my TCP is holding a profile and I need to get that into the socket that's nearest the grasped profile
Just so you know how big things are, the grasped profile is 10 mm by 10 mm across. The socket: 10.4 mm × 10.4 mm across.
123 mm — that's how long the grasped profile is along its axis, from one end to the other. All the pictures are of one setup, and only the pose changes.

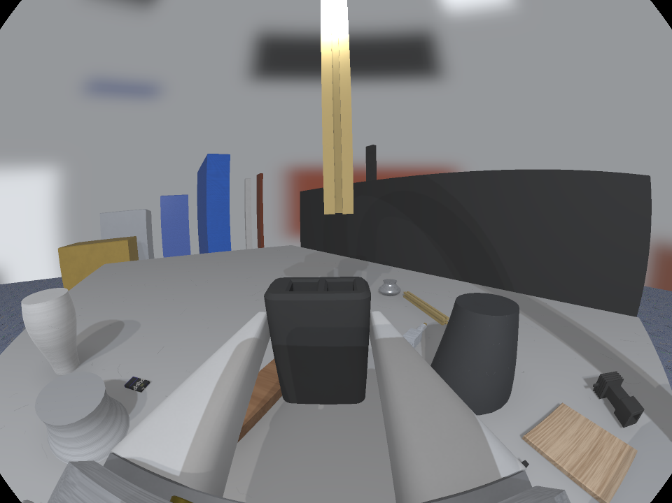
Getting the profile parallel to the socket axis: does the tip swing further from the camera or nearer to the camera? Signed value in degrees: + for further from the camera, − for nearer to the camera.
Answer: 0

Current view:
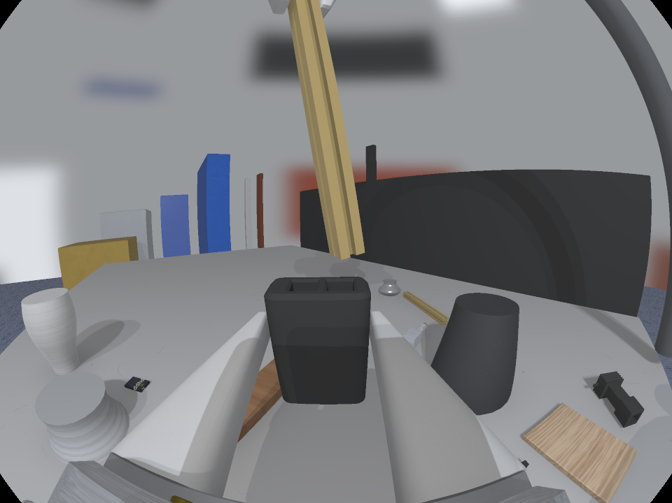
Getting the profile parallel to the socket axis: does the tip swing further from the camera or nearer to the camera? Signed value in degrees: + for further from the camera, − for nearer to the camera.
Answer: 0

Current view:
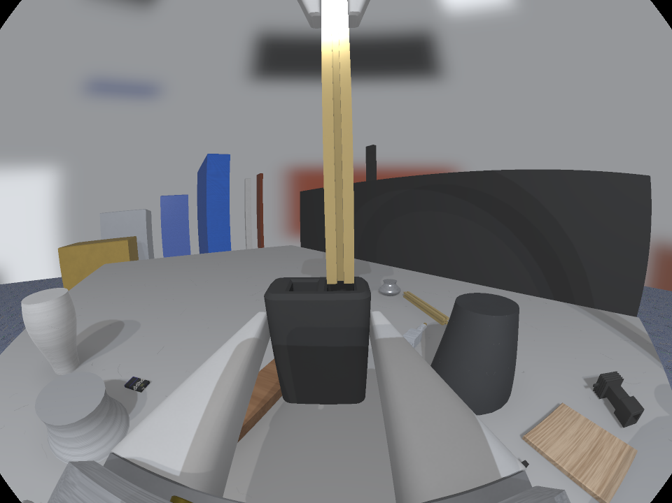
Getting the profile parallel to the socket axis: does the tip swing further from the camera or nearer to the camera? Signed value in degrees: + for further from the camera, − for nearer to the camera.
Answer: 0
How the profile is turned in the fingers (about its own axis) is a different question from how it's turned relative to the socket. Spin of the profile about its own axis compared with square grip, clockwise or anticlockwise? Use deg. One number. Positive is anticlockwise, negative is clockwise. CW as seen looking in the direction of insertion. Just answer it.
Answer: 0

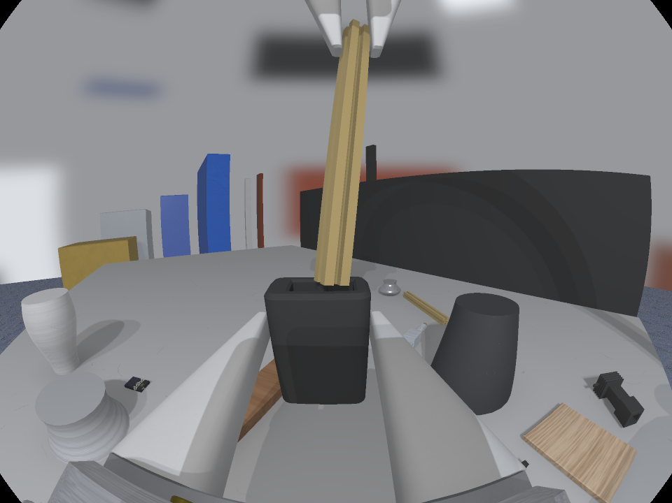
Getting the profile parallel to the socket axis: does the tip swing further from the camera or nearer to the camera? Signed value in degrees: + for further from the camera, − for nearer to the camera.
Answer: 13
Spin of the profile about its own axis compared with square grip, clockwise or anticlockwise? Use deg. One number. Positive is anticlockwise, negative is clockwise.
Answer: 27

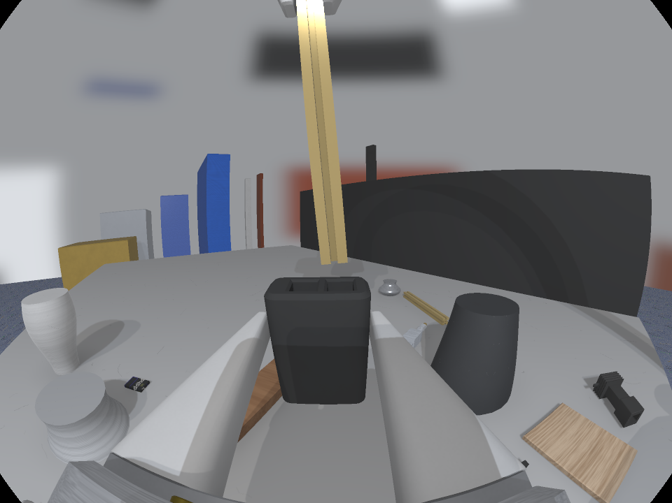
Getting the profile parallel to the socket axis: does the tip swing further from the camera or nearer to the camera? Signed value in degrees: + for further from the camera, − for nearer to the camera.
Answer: -3
